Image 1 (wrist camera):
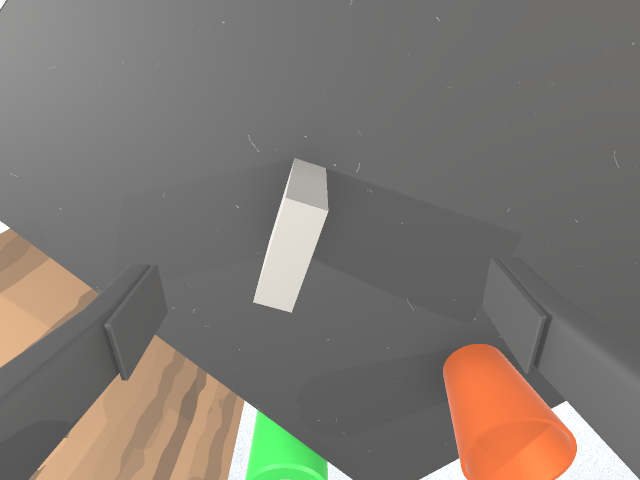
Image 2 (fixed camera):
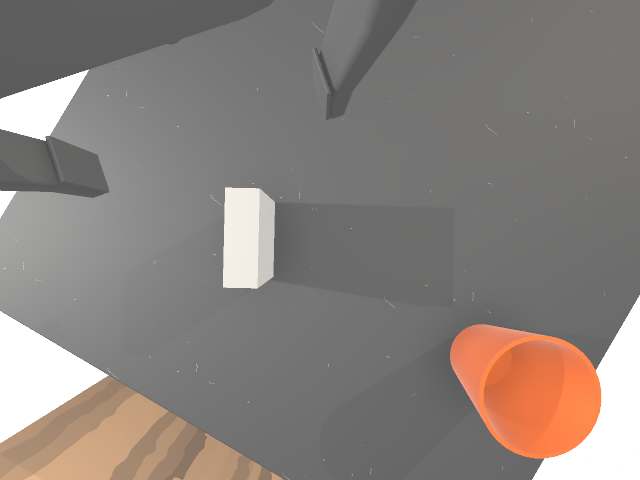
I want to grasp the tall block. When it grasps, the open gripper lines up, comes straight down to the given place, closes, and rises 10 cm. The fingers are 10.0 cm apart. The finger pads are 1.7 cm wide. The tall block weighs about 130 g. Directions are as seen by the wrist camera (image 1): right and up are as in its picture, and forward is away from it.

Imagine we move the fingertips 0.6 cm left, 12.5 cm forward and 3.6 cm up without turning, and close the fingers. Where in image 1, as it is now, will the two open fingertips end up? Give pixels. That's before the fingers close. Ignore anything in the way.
(233, 207) and (392, 203)

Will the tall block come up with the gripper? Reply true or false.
true

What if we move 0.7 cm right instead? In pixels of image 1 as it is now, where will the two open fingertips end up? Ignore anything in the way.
(186, 288) and (509, 282)

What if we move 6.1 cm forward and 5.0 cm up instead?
(215, 166) and (430, 161)

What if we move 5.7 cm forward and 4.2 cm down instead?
(213, 365) and (432, 361)

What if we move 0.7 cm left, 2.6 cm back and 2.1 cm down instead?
(94, 387) and (501, 380)

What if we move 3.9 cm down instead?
(161, 414) and (484, 408)

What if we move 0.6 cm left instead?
(143, 288) and (465, 282)
